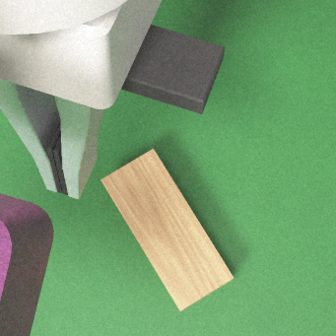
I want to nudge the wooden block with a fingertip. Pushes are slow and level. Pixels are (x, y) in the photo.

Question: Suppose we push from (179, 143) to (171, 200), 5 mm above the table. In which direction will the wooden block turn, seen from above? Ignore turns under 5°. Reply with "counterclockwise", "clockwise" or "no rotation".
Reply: counterclockwise
